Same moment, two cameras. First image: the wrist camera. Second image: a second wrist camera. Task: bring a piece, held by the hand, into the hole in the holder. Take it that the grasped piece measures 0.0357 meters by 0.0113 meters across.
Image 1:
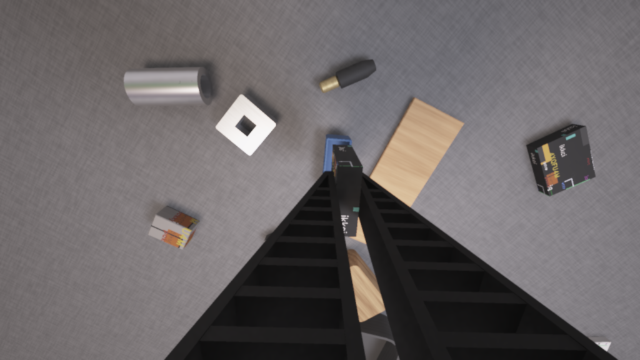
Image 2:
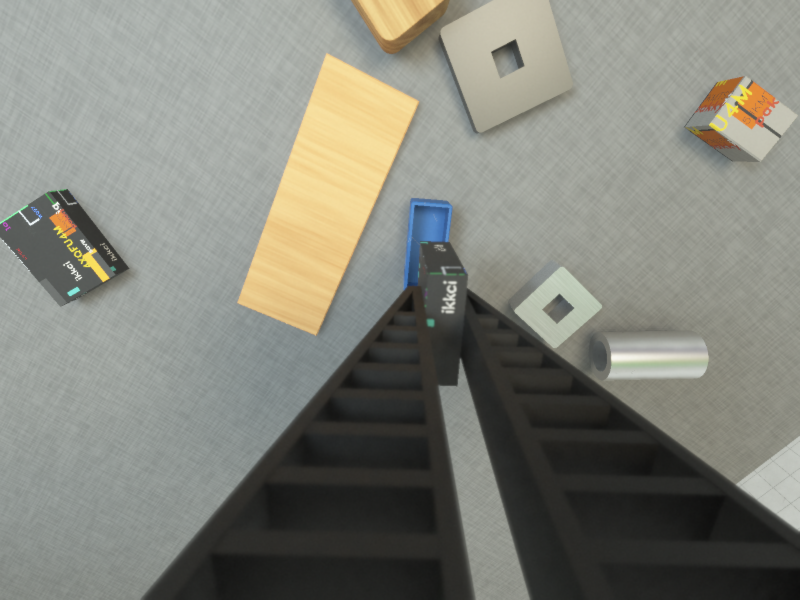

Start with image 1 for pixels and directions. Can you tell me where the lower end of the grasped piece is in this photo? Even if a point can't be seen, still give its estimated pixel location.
x=340, y=172

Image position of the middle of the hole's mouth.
x=336, y=167

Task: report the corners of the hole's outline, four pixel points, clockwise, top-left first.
x=328, y=140, x=349, y=141, x=343, y=192, x=323, y=191

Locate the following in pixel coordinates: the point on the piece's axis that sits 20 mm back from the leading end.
x=342, y=184

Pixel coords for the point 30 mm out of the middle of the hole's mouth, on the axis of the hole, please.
x=339, y=180

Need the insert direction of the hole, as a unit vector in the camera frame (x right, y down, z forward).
[0.00, -0.34, 0.94]

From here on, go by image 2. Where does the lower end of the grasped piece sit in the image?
x=431, y=285

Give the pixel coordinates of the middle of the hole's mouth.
x=427, y=250

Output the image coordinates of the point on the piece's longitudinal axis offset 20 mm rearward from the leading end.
x=436, y=303

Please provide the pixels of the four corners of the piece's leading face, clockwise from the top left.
x=420, y=240, x=449, y=241, x=443, y=327, x=415, y=326

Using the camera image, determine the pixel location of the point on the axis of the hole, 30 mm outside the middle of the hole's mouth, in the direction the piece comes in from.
x=432, y=266

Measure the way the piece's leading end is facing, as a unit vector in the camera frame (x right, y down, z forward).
[0.00, -0.34, 0.94]

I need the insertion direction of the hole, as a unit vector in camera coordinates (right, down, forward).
[0.00, -0.34, 0.94]

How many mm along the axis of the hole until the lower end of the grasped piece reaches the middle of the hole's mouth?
34.1 mm

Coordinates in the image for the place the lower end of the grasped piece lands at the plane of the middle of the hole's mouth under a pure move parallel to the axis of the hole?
x=426, y=263

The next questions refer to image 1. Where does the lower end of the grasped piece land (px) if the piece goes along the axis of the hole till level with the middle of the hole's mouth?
x=336, y=158

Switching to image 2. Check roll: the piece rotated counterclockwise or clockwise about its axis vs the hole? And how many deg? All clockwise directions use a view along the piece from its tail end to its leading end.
3° counterclockwise

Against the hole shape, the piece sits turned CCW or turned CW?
CCW

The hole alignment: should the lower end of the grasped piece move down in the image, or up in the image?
up

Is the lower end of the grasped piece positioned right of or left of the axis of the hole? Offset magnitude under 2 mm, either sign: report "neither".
neither

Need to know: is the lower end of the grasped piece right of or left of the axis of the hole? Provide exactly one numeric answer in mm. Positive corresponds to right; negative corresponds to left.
-0.2

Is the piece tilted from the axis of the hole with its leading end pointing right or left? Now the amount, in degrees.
0°

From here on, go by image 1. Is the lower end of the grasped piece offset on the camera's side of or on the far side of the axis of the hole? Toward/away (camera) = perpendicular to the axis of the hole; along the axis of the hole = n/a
camera's side

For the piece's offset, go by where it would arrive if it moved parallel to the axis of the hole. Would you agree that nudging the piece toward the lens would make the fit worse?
Yes
